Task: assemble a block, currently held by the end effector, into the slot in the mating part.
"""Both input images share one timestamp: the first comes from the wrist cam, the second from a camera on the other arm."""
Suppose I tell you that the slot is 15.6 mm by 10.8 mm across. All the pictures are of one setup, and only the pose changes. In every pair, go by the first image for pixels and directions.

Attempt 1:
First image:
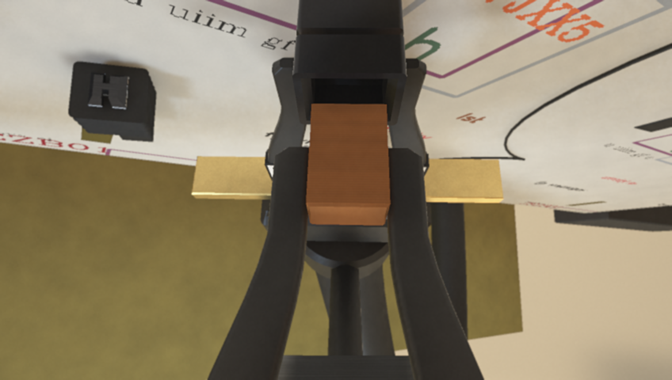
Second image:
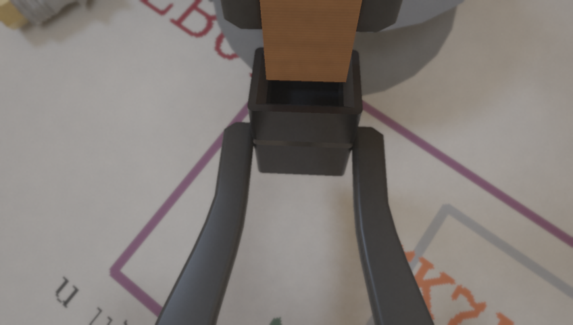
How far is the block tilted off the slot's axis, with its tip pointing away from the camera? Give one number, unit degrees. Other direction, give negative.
0
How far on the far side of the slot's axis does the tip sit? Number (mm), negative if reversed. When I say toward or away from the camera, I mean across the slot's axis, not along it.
0.0
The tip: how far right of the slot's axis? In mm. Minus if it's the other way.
0.0
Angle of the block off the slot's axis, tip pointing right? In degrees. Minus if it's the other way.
0
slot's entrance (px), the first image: (348, 101)
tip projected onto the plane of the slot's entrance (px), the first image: (348, 101)
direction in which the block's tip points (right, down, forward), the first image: [0.03, -0.91, 0.41]

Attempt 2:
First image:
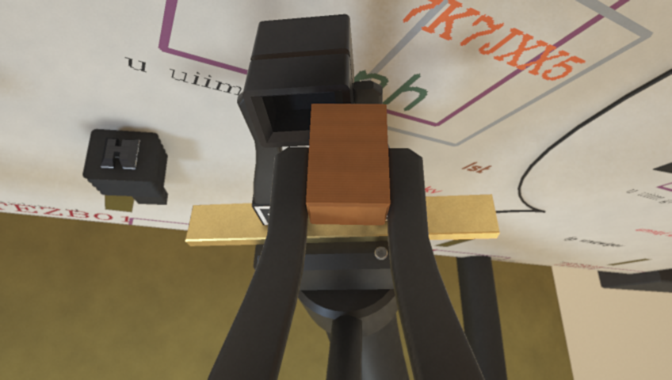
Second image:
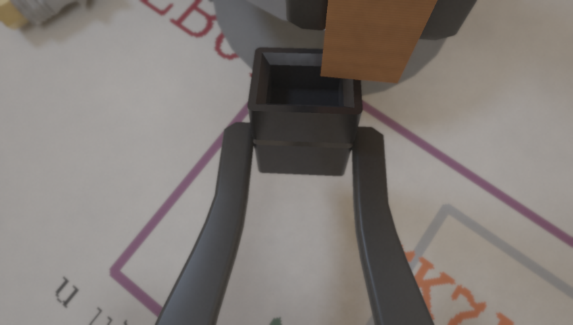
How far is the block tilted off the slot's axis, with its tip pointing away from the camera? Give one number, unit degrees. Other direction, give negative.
-10
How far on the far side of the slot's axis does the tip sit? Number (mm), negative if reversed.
-4.3
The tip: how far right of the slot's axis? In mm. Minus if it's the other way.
10.0
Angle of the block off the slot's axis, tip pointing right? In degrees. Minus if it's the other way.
-1
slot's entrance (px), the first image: (301, 118)
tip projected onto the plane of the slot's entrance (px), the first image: (348, 107)
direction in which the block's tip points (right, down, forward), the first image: [0.03, -0.91, 0.41]

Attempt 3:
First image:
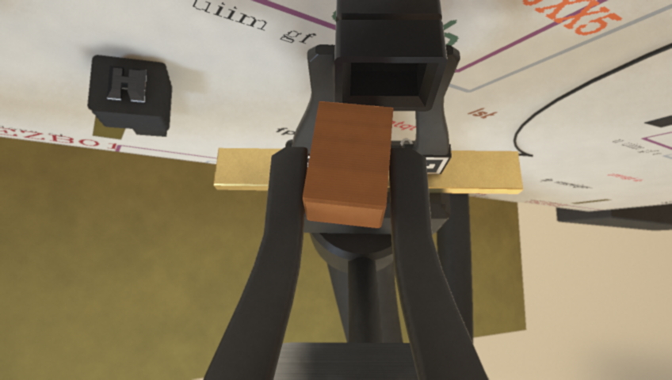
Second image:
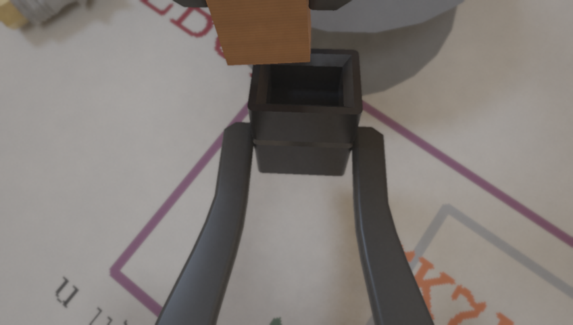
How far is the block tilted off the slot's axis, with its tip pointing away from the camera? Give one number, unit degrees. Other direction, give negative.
1
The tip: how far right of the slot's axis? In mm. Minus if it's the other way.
-6.7
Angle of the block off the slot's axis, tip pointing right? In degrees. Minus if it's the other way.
6
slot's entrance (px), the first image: (386, 86)
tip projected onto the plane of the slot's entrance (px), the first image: (355, 86)
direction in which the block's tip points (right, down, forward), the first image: [0.12, -0.90, 0.42]
